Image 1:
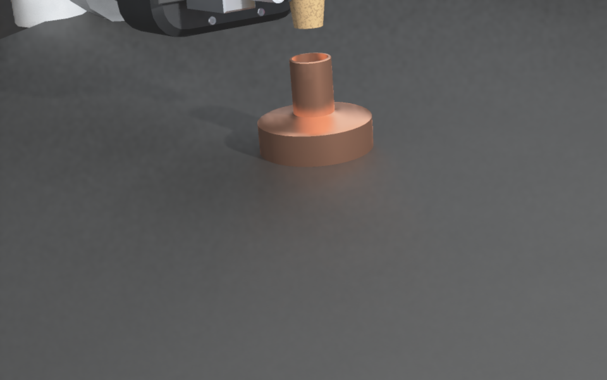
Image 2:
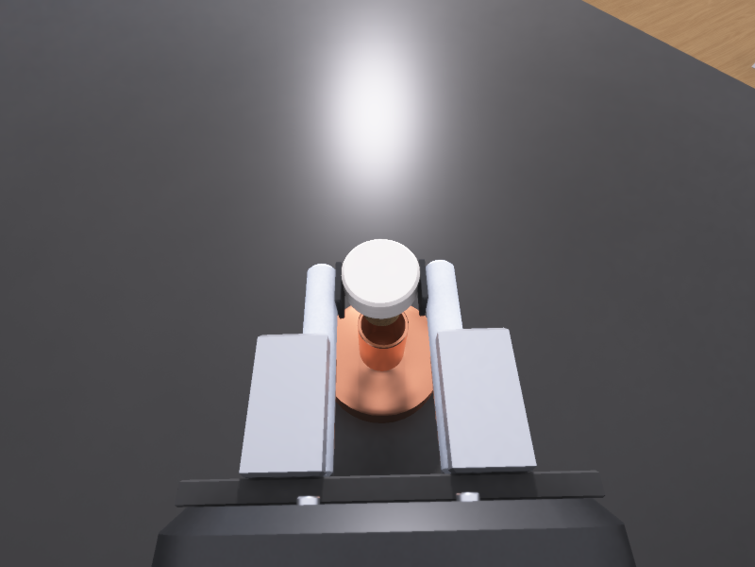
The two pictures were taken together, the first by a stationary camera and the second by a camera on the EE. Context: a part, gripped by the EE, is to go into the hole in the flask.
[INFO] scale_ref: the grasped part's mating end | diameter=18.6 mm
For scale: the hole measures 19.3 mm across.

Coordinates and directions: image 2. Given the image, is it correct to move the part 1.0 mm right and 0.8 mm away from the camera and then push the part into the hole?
Not yet. Swing the part's tail end 2.0 degrees away from the camera, pivoting on its tip. Then make that move, and guide it straight in.
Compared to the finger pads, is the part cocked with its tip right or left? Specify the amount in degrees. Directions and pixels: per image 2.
0.0 degrees
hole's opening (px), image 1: [310, 57]
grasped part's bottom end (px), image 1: [308, 26]
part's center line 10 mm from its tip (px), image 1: [307, 7]
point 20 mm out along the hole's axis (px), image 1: [307, 19]
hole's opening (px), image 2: [383, 324]
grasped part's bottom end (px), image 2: [381, 308]
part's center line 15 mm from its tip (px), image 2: [381, 290]
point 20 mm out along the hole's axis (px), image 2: [384, 302]
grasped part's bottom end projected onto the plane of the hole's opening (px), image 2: [380, 325]
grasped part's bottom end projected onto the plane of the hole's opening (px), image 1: [310, 57]
